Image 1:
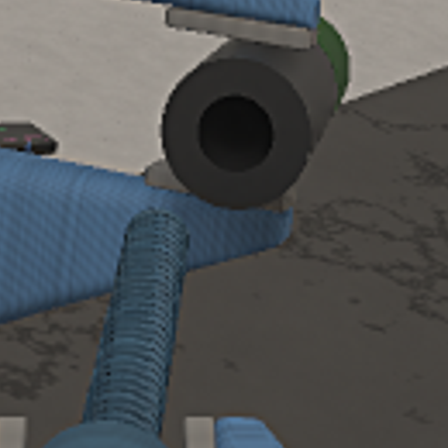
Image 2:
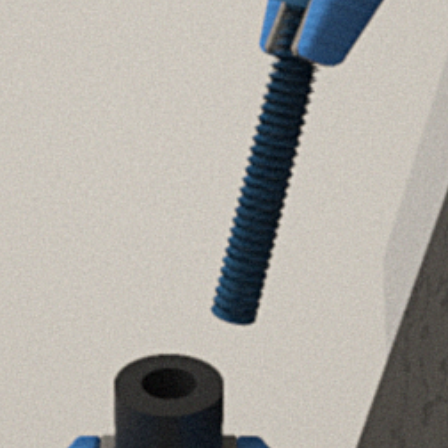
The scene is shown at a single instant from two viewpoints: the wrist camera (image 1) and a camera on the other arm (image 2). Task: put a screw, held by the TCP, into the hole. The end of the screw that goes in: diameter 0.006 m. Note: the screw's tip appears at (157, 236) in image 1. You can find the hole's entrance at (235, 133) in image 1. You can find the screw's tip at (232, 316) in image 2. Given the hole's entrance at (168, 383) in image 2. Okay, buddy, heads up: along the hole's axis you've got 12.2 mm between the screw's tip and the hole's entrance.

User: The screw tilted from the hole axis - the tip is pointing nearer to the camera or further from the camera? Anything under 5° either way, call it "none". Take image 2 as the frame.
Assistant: nearer
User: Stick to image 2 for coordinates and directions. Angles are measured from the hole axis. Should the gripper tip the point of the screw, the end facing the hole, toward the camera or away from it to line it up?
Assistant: Away from it
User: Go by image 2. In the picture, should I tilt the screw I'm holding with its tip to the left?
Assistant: No
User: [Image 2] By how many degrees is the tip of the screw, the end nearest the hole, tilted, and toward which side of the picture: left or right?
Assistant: 12° to the left
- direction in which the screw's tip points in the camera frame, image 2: [-0.22, 0.96, 0.17]
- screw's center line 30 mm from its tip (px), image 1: (122, 423)
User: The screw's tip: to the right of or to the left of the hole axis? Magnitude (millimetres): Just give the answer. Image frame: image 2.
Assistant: right, 8.1 mm
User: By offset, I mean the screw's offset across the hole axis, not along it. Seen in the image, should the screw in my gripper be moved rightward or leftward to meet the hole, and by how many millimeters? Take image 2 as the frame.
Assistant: Leftward, 8.1 mm
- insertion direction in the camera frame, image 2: [0.00, 0.95, 0.30]
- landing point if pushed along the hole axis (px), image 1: (181, 207)
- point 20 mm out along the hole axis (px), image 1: (201, 174)
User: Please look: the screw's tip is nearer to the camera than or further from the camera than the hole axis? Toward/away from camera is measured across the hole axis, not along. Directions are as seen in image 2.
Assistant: nearer
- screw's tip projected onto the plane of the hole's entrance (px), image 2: (230, 402)
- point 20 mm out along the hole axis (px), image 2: (168, 244)
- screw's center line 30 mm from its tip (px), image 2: (291, 80)
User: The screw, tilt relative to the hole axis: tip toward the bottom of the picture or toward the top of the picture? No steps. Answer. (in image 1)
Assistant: up
